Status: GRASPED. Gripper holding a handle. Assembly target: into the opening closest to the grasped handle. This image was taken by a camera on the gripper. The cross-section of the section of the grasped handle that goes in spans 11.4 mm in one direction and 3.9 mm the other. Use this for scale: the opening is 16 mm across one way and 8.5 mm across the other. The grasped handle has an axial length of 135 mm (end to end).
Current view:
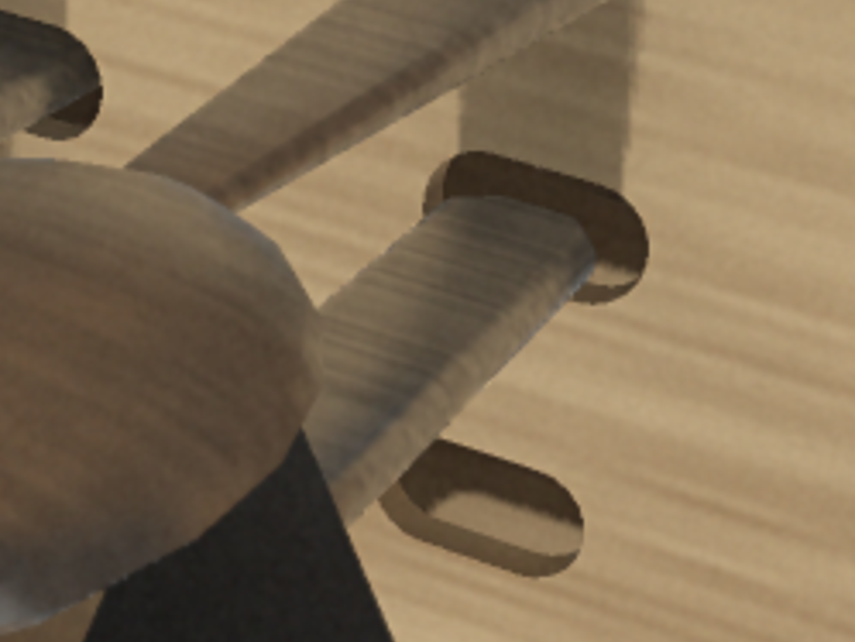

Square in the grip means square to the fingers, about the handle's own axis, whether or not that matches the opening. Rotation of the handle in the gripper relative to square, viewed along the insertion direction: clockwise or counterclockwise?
Clockwise
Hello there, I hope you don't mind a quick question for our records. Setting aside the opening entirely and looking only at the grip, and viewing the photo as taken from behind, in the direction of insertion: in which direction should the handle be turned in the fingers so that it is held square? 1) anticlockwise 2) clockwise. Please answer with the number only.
1
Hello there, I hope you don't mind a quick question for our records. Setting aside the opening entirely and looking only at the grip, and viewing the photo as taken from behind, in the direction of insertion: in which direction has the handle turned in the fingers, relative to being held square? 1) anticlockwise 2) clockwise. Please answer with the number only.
2
